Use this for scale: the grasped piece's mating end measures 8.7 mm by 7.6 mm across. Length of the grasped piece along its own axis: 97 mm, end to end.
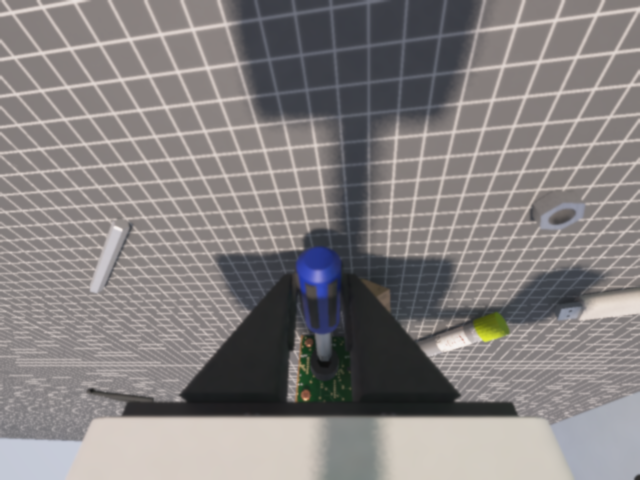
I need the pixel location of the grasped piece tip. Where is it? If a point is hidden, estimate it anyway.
[324, 354]
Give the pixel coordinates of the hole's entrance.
[324, 360]
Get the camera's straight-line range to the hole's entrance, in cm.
19.5 cm
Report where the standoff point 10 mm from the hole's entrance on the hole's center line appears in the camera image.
[324, 354]
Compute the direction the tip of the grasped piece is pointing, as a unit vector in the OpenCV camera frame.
[0.04, 0.66, 0.75]
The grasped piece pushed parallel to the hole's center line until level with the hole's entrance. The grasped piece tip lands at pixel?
[324, 358]
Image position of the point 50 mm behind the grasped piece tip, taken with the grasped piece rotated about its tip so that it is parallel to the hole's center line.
[325, 317]
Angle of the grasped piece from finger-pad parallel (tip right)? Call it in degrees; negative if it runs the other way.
2
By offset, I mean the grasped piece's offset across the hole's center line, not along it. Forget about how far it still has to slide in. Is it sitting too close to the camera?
No
